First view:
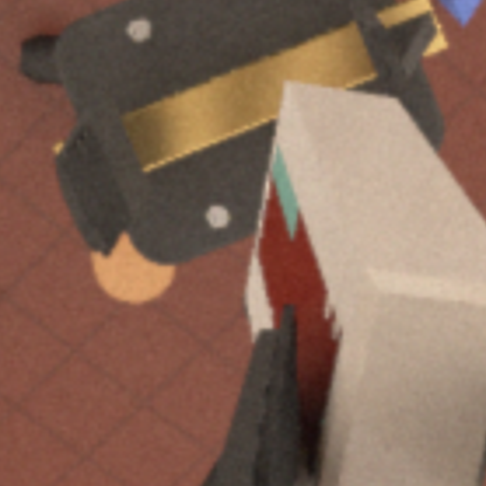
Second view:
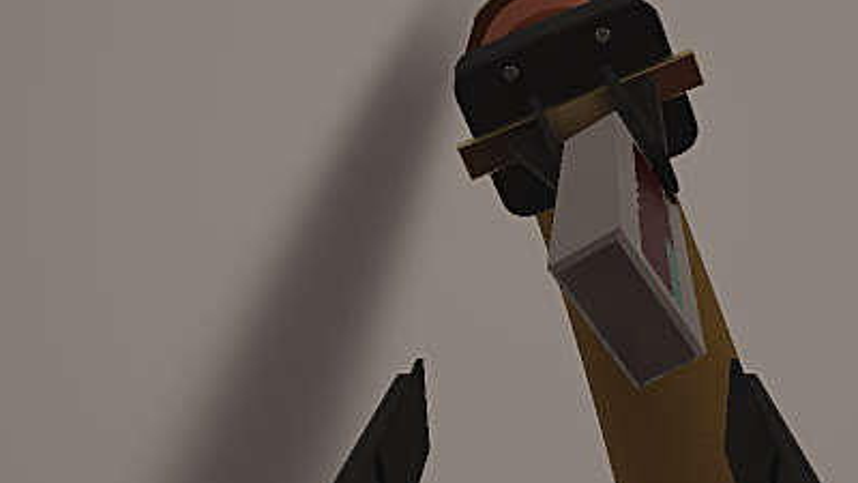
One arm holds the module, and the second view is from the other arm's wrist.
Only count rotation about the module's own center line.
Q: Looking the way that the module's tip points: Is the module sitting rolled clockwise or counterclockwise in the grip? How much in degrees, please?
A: Clockwise, 11.6°

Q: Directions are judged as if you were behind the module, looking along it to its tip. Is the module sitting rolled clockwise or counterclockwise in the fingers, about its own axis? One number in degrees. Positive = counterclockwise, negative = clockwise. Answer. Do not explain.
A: -11.6

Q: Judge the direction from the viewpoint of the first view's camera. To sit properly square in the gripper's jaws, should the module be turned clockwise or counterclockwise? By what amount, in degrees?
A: Counterclockwise, 11.6°
